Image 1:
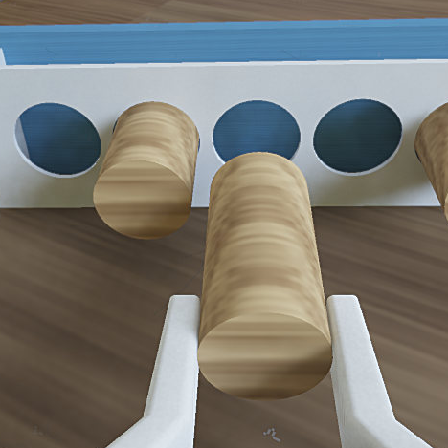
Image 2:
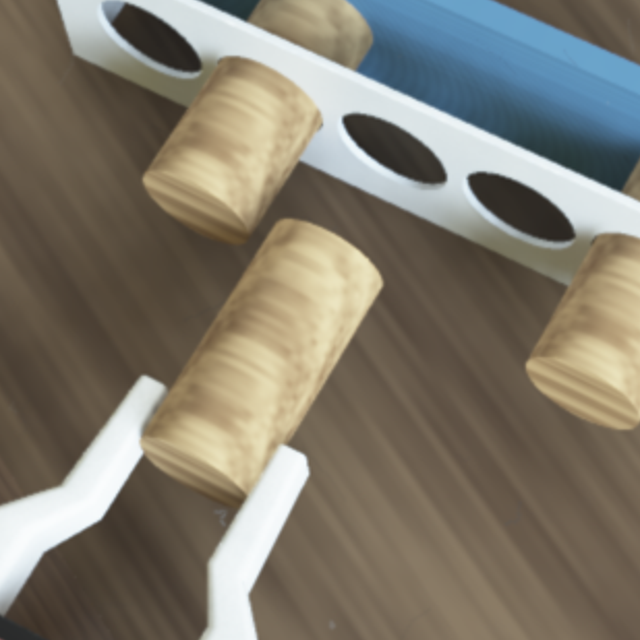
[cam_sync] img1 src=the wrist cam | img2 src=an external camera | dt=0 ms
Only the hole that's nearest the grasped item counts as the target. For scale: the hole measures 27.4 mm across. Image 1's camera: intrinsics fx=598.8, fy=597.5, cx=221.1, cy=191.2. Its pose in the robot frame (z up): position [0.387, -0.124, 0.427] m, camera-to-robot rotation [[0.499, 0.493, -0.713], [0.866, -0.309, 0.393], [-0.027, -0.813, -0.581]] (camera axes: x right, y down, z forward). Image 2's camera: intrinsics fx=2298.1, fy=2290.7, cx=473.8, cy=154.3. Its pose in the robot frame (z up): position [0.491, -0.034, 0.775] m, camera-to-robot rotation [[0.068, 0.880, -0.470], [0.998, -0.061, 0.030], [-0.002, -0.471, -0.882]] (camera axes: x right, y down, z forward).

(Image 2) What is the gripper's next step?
It's lined up and straight, so guide it straight in.
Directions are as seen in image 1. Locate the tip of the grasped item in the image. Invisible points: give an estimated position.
(258, 193)
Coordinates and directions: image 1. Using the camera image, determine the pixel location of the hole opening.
(256, 139)
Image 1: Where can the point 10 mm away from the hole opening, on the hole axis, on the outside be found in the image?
(256, 157)
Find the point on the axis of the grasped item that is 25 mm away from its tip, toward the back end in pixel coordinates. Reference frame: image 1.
(260, 255)
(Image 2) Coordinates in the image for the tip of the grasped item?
(328, 256)
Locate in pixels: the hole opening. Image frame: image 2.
(392, 152)
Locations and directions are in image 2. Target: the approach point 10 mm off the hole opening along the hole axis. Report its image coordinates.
(370, 187)
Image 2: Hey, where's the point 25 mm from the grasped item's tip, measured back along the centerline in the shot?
(269, 351)
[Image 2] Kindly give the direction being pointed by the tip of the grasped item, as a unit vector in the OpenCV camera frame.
[0.47, -0.78, 0.42]
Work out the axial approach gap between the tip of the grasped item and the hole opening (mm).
28.8
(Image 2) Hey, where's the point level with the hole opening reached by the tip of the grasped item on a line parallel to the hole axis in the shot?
(392, 151)
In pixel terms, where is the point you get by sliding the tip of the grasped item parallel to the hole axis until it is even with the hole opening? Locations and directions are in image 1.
(256, 139)
